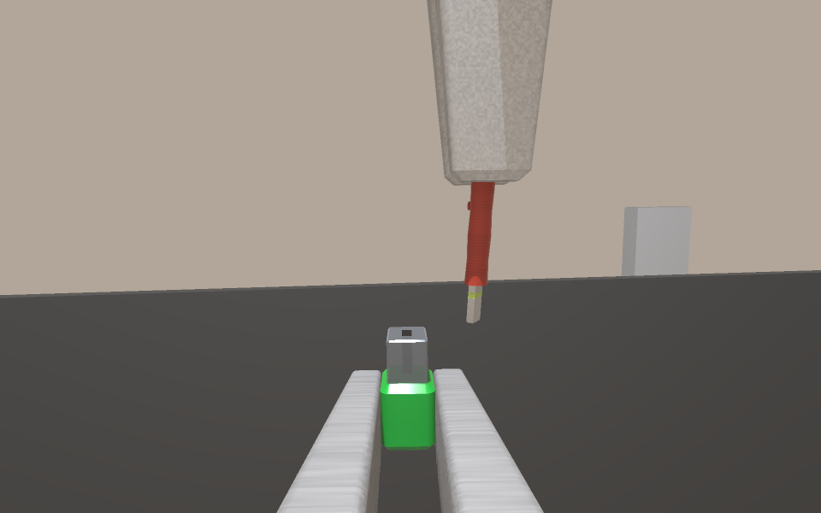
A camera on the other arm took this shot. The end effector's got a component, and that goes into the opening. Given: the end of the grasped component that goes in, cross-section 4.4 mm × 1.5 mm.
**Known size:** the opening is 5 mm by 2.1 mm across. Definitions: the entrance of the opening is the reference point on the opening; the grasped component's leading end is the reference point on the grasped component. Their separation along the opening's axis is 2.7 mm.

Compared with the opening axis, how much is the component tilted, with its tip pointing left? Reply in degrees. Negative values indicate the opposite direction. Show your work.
Tip at (473,321)
20 mm back along its center line: (479,229)
If it were straight, that would be at (473,229)
The difference has a component of 6.5 px right
At about 4.74 px/mm, that's 6.5 / 4.74 = 1.4 mm
Its back end leans asin(1.4 / 20) = 4° that way, so its tip points left
Answer: 4

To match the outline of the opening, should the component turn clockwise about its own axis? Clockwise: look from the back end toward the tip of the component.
No

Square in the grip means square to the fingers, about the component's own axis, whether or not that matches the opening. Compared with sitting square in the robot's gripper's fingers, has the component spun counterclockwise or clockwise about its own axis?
Clockwise

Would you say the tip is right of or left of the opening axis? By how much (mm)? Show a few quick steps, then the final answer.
Tip at (473,321), opening at (406,332)
Gap along the axis ≈ 2.7 mm
Pushed straight in, it lands at (473,333)
Its miss has a component of 66.3 px right
Scale that way ≈ 4.58 px/mm
Offset = 66.3 / 4.58 = 14.5 mm
Answer: Right, 14.5 mm

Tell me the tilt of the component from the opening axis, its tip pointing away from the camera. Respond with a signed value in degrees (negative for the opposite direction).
0

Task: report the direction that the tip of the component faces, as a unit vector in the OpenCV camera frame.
[-0.06, 0.99, 0.10]
